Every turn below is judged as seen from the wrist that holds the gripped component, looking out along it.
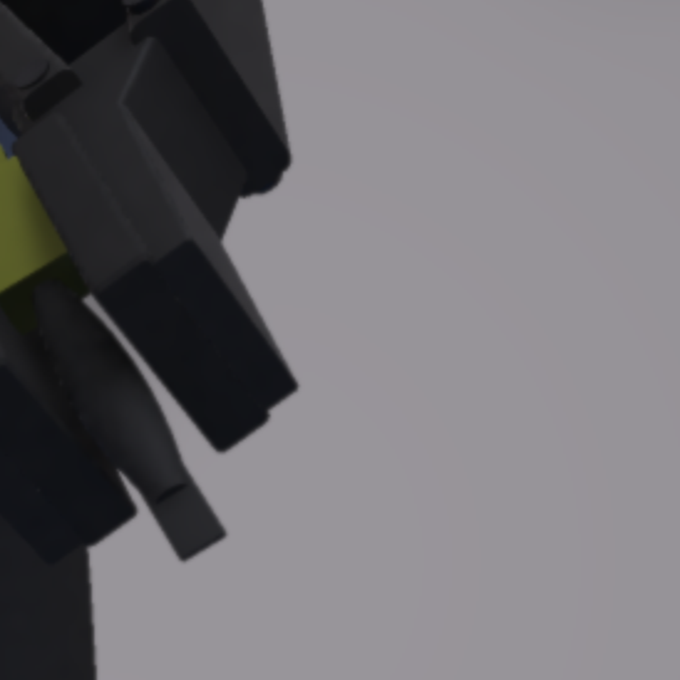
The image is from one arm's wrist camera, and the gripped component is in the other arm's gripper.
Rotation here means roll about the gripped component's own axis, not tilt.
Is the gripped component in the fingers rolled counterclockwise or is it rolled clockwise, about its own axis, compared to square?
Counterclockwise
